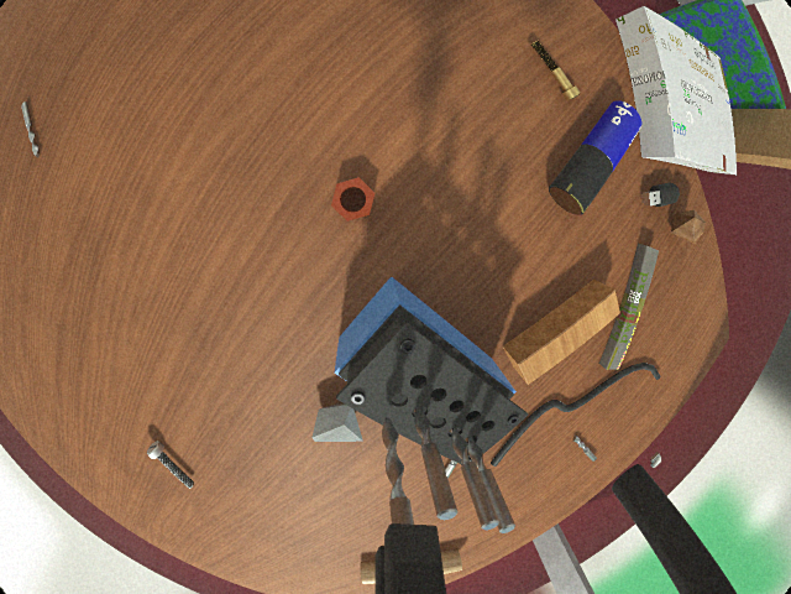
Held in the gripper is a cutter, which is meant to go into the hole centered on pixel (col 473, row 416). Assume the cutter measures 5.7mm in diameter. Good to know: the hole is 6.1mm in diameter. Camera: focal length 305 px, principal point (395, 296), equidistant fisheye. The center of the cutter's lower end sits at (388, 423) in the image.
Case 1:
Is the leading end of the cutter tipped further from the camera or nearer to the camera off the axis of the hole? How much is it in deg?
0°
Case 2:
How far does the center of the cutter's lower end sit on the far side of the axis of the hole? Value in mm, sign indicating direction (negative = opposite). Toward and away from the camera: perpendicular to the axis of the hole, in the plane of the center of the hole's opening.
-15.4
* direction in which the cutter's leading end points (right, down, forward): [-0.10, -0.33, 0.94]
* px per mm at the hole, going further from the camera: 1.7
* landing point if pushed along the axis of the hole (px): (387, 413)
